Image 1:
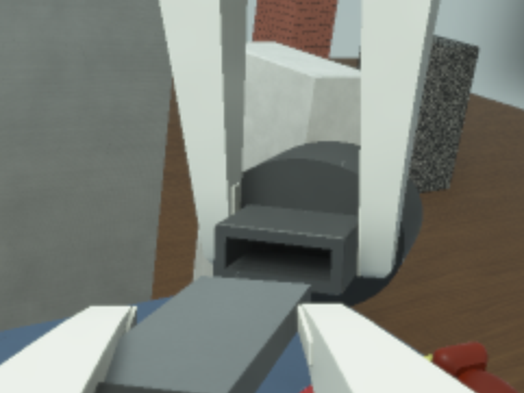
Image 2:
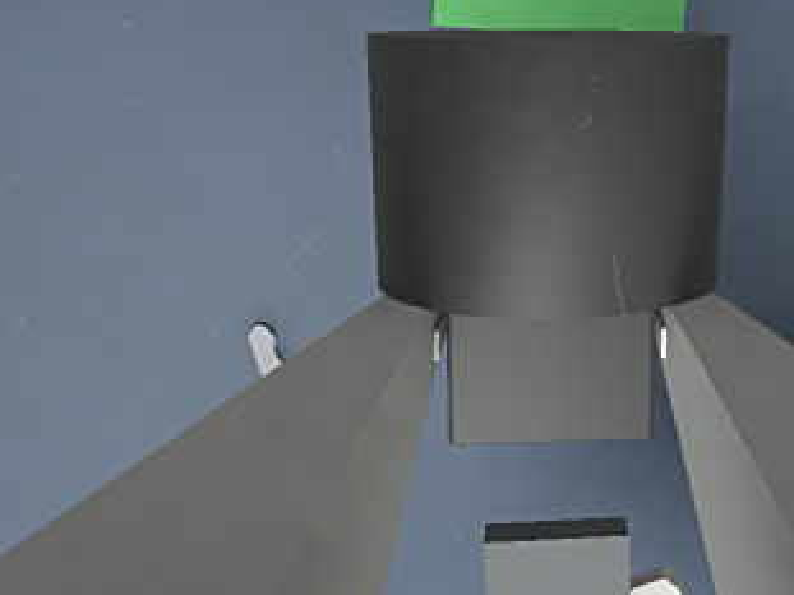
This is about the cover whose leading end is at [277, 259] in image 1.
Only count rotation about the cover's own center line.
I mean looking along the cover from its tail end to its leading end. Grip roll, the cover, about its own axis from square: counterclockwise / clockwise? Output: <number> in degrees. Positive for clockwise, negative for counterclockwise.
-2
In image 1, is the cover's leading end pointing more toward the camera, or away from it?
toward
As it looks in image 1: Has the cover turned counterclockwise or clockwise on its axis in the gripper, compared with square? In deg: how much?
clockwise, 2°
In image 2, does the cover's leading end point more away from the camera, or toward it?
away
